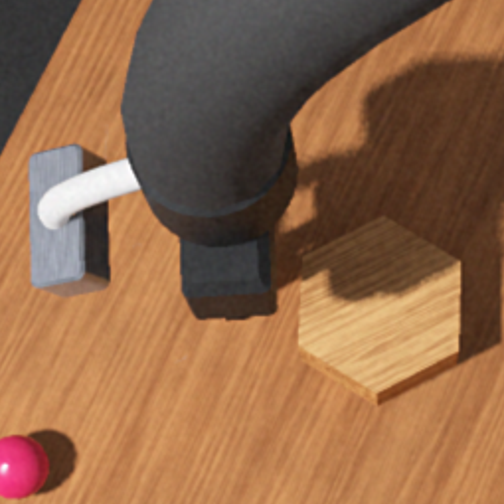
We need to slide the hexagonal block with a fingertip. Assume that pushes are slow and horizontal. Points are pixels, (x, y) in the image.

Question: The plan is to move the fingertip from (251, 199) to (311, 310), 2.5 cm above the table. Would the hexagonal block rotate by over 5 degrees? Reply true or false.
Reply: true
